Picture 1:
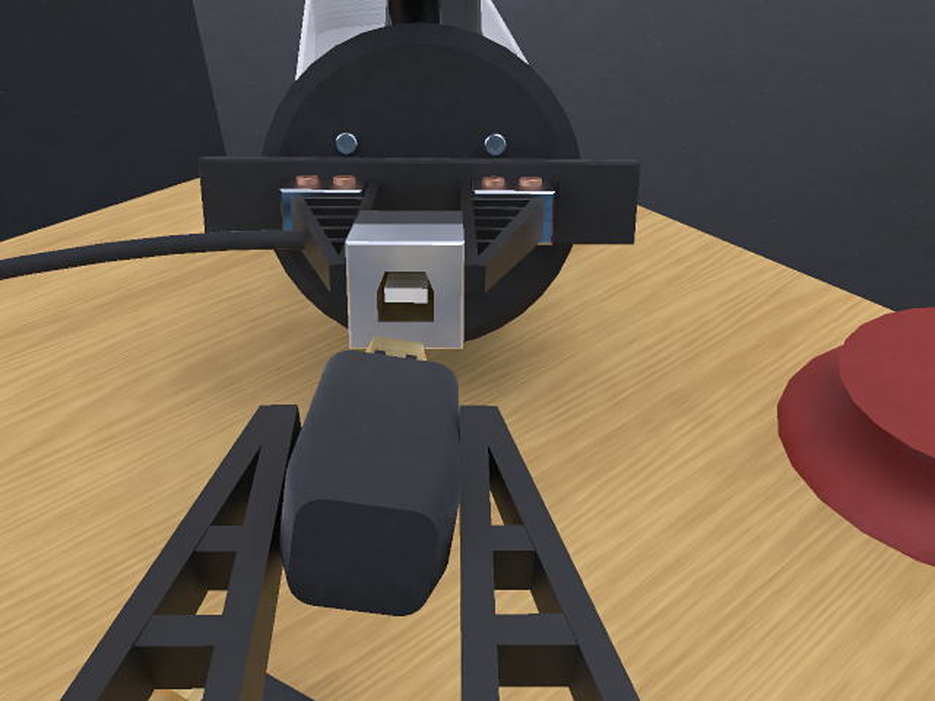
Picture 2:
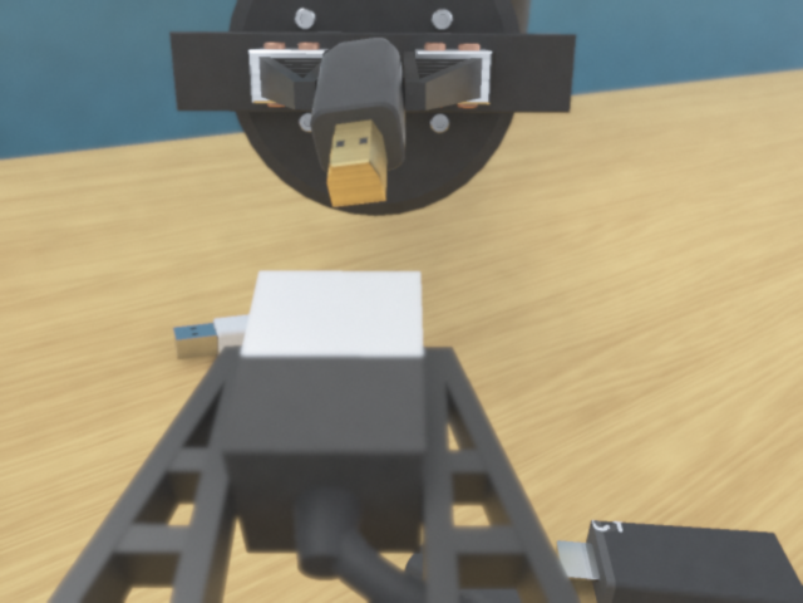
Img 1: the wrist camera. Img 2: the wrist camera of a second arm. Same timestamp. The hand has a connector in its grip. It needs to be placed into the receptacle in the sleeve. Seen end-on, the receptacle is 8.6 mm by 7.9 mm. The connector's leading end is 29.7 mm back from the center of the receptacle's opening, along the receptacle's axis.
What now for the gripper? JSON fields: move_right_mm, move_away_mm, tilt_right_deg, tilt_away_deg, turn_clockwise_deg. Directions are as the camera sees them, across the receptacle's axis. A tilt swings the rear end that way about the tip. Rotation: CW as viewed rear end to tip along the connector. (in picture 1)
{"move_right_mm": -0.1, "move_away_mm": 0.0, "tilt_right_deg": 0, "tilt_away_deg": 0, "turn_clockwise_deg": -9}

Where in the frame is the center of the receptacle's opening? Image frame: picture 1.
(405, 297)

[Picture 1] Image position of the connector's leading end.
(394, 367)

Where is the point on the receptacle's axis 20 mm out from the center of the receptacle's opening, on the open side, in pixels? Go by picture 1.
(398, 340)

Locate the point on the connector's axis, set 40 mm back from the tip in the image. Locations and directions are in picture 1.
(362, 557)

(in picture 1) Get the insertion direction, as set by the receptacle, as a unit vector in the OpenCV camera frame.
[-0.02, -0.34, 0.94]

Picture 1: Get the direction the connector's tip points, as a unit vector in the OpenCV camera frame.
[-0.02, -0.34, 0.94]

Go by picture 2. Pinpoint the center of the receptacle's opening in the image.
(343, 324)

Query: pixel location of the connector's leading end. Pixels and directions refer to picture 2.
(354, 184)

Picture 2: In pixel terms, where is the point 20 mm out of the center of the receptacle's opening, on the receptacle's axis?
(352, 223)

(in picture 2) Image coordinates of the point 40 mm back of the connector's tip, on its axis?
(364, 64)

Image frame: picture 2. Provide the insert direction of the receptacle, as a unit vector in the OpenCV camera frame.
[0.00, 0.67, -0.74]

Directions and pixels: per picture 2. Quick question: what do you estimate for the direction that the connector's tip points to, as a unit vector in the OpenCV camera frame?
[0.00, 0.67, -0.74]

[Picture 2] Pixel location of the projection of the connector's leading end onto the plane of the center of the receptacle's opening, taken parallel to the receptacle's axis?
(342, 324)

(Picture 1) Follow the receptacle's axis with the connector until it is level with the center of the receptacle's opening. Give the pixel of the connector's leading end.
(406, 296)
